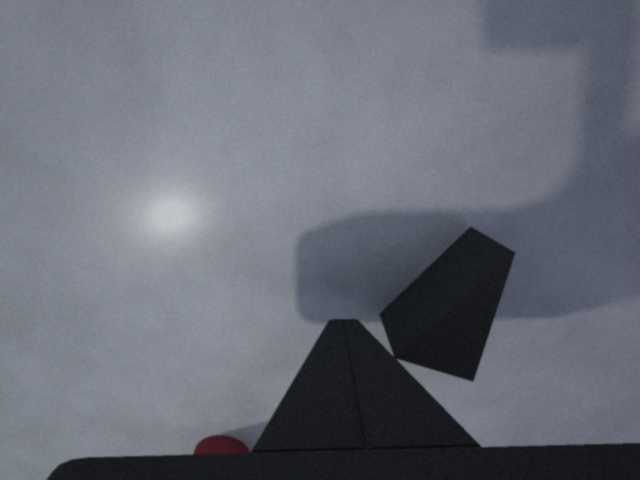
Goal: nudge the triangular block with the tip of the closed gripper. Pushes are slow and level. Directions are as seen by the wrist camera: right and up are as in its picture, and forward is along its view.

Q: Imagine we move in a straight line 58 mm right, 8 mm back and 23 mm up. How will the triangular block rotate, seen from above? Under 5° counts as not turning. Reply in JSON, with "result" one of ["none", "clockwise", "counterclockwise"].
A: {"result": "clockwise"}

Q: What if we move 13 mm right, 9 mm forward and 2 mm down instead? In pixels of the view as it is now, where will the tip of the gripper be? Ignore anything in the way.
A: (368, 321)

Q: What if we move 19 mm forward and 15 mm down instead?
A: (339, 340)
